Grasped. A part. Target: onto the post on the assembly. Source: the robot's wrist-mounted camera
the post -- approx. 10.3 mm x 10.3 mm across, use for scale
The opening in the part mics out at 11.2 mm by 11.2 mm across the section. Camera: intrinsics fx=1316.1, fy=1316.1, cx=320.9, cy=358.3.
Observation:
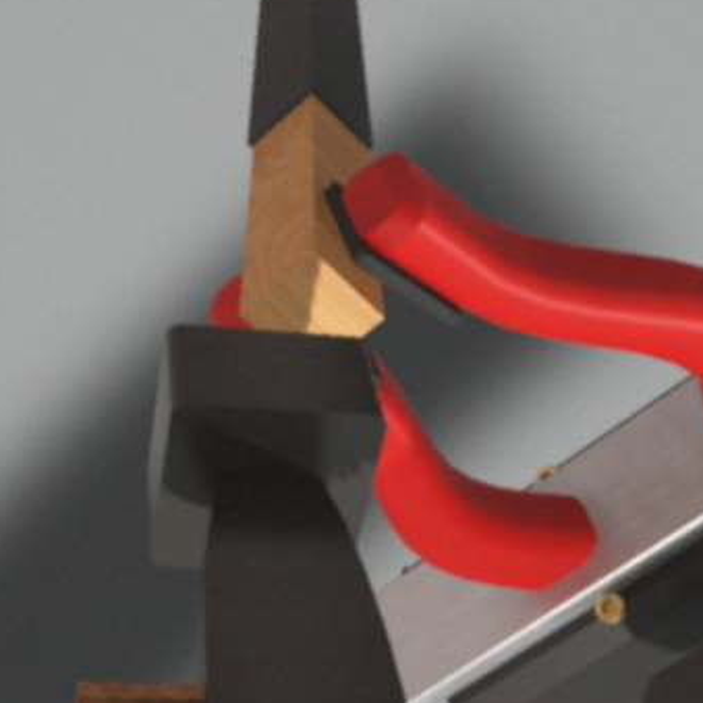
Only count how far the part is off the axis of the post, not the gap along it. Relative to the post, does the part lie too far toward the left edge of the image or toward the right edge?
It lies too far toward the left edge.
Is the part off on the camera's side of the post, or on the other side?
the camera's side
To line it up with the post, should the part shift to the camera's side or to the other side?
the other side
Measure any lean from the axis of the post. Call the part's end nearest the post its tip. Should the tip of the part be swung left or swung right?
It should be swung right.
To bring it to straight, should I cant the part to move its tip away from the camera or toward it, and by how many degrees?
Tip away from the camera, 3°
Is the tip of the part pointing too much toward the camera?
Yes
